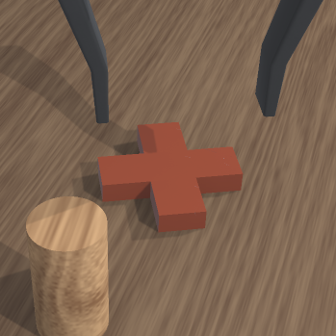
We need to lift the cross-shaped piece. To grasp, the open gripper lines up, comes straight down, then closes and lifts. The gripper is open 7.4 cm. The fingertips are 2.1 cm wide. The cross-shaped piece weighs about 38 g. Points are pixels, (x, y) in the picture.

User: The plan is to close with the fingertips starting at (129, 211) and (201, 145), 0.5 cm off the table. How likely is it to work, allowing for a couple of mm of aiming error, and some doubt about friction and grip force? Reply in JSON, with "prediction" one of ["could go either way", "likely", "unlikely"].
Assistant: {"prediction": "likely"}
